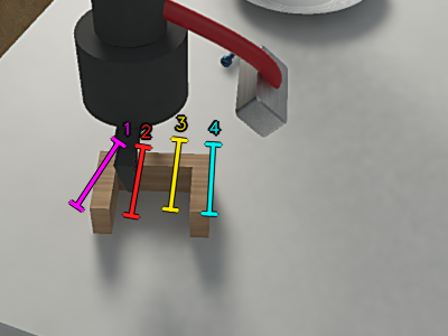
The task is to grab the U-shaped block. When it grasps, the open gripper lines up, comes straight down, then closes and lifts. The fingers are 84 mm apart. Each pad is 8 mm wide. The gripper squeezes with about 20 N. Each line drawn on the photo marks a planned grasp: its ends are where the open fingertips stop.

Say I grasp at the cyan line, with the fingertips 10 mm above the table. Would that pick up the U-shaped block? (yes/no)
no
